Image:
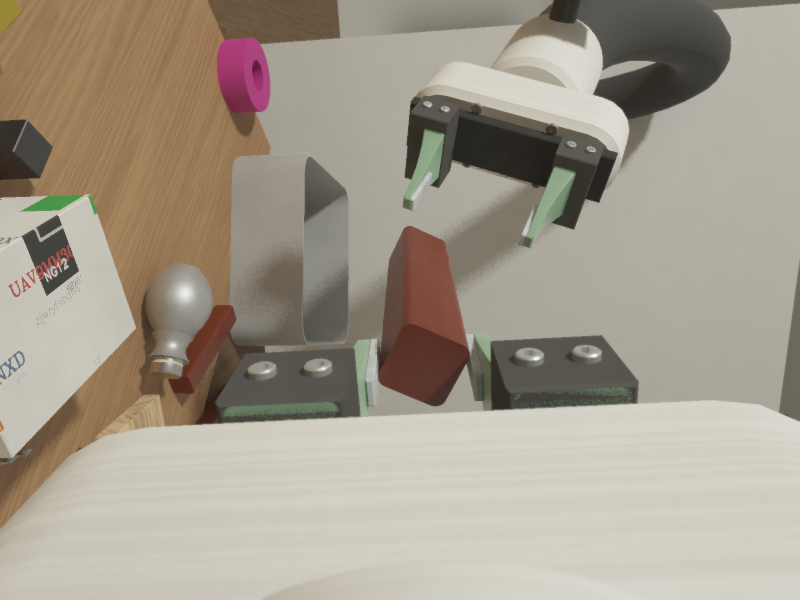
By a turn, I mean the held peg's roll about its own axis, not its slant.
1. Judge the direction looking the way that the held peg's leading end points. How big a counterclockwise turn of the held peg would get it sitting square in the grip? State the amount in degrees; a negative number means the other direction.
28
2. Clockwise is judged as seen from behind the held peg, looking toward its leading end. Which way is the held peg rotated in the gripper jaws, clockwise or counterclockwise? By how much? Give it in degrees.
28° clockwise
